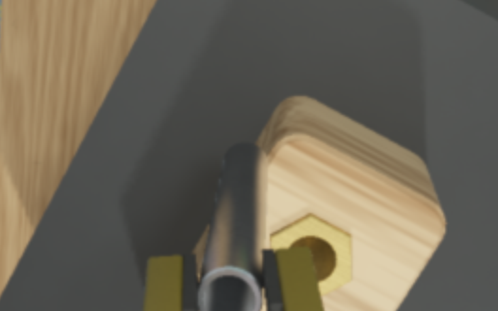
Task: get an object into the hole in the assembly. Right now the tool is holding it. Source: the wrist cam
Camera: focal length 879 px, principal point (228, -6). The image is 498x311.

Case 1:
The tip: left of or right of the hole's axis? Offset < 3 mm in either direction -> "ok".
Left

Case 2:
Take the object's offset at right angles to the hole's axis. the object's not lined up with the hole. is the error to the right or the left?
to the left

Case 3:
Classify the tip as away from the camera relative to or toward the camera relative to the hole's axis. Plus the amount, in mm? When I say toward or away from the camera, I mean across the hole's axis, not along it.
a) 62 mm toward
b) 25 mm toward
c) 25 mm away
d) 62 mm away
b

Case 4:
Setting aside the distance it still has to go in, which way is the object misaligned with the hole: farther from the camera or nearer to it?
Nearer

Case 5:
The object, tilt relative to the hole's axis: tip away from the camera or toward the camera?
Away

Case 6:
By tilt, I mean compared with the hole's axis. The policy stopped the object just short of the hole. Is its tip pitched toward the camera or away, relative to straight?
Its tip is pitched away from the camera.

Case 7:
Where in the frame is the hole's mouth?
(311, 259)

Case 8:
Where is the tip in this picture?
(245, 164)

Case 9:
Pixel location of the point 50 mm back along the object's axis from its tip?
(235, 249)

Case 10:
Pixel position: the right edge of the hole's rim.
(337, 261)

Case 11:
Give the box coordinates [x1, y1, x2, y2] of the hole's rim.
[285, 235, 336, 283]

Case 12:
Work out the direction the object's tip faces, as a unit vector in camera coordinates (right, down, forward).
[0.06, -0.13, 0.99]

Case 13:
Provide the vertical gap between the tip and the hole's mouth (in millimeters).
3 mm

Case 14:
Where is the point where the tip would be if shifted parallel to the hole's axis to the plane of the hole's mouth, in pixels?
(246, 159)

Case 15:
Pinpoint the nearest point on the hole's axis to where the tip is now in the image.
(311, 265)

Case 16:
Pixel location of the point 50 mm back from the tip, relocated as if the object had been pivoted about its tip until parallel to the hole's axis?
(229, 266)

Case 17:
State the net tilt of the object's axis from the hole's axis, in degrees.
4 deg
